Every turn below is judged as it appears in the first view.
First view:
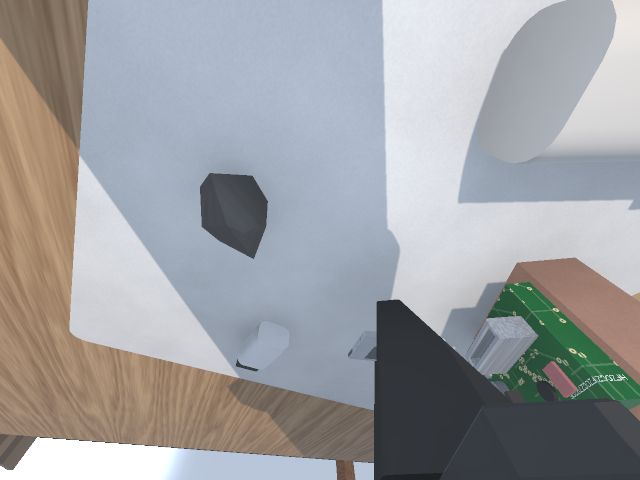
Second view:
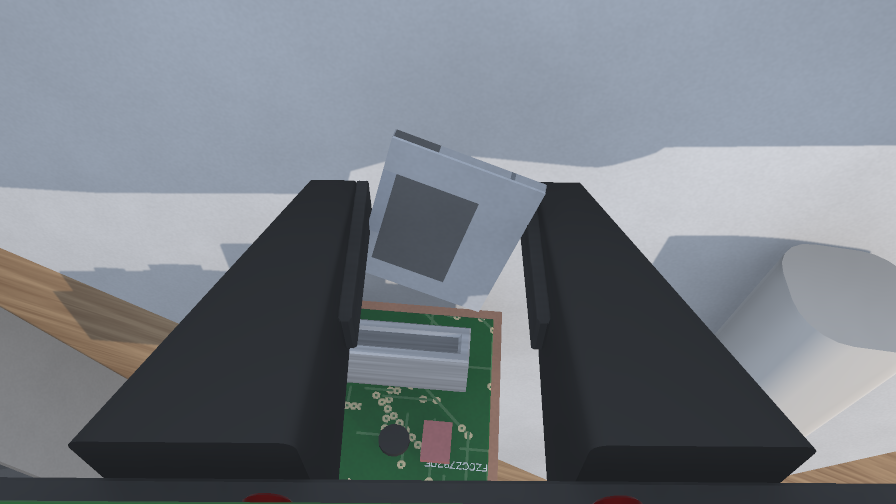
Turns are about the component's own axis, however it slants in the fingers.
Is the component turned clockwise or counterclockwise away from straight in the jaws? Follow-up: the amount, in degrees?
clockwise, 12°

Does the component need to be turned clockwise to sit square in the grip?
no
